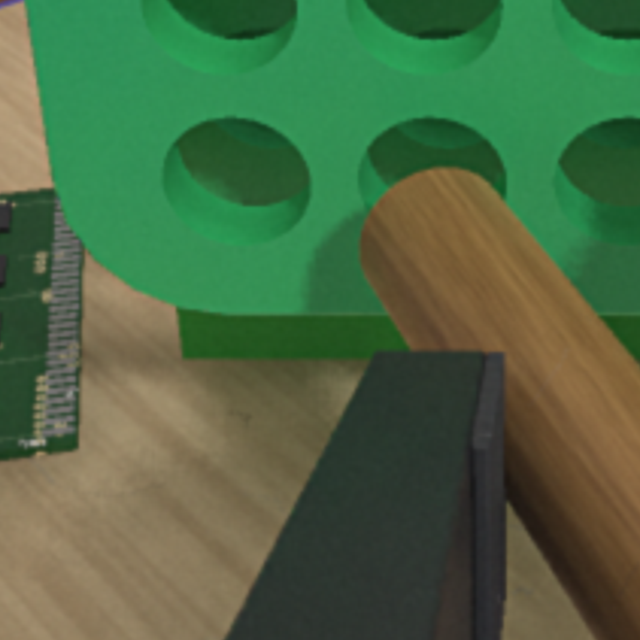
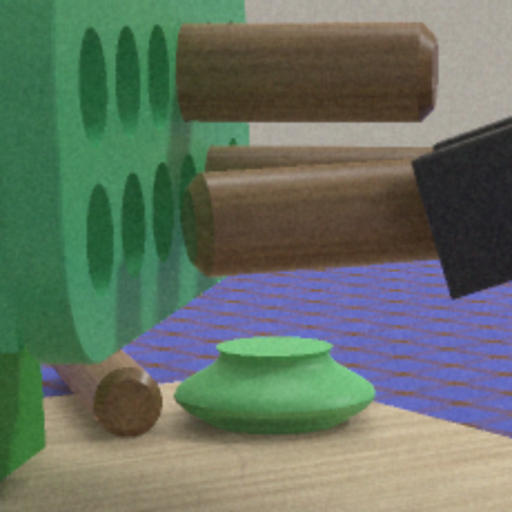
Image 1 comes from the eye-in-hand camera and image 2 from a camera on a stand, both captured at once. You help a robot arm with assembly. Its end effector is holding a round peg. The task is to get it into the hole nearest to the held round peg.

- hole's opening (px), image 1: [432, 182]
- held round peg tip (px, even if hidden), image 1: [425, 227]
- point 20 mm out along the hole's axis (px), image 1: [414, 303]
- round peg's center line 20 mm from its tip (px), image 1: [507, 339]
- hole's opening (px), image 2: [133, 225]
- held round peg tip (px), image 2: [189, 226]
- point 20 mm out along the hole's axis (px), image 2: [275, 227]
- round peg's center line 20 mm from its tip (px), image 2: [328, 216]
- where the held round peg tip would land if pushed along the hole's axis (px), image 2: [133, 225]
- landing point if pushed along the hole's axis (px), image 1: [432, 182]

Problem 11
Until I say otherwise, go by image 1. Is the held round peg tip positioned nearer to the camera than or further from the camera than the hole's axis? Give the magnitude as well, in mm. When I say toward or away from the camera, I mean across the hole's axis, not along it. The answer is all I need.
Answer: 0 mm

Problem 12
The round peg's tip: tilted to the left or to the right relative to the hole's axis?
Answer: left

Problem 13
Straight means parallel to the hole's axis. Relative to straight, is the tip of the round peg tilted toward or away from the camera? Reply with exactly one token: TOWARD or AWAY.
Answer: AWAY
